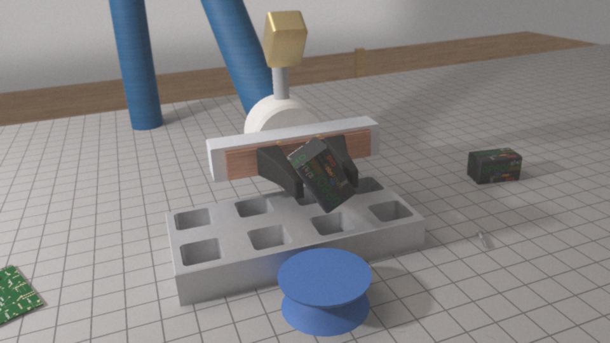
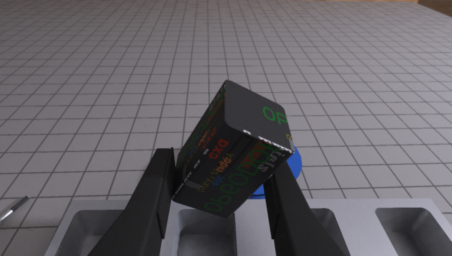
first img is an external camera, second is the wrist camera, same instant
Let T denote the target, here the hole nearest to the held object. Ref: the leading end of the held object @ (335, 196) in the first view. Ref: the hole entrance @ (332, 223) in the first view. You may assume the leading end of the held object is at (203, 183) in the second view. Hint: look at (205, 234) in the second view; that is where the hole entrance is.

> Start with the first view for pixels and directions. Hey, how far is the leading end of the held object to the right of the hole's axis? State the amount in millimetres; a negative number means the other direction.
3.1

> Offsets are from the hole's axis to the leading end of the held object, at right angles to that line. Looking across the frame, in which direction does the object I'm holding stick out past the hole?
To the right.

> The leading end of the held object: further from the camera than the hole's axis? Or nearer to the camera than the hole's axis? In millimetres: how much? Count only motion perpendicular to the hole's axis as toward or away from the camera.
6.4 mm nearer

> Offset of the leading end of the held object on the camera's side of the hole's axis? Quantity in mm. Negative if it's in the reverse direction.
6.4

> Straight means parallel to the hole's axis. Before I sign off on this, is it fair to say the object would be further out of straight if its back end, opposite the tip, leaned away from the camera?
No

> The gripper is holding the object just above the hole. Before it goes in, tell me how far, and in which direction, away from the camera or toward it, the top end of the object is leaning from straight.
6.9 degrees, toward the camera

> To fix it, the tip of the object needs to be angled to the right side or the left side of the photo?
It needs to be angled to the left side.

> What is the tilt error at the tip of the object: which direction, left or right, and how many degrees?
Right, 27.3°

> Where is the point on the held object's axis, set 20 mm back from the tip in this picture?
(322, 176)

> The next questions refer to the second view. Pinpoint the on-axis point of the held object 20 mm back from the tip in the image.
(226, 154)

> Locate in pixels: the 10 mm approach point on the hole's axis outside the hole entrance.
(204, 221)

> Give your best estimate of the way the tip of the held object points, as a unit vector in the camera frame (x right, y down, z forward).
[-0.49, 0.67, 0.56]

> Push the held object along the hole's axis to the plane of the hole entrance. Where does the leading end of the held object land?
(204, 221)

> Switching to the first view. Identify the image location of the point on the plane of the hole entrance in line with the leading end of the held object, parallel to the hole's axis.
(336, 227)
